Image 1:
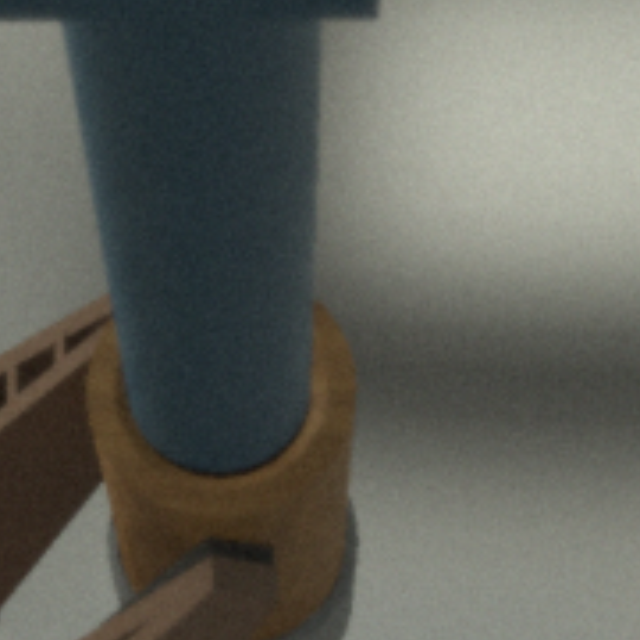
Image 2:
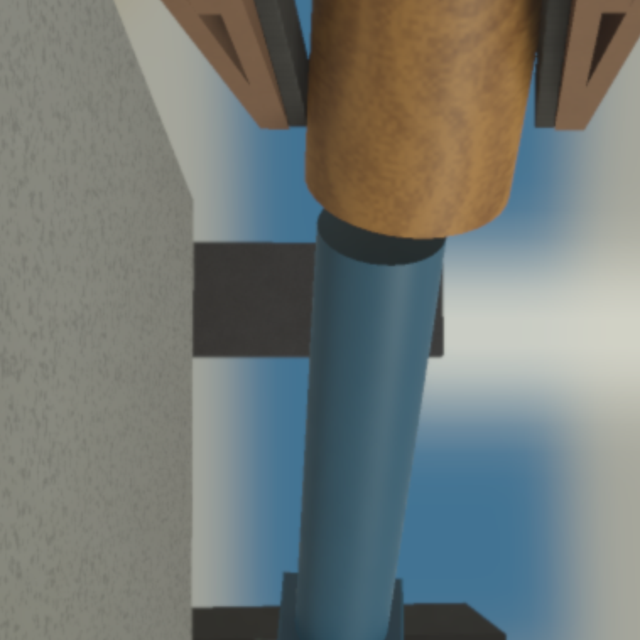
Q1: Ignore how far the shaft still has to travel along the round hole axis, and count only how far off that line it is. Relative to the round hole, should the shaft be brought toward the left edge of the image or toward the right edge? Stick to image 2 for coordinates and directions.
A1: It should be brought toward the right edge.
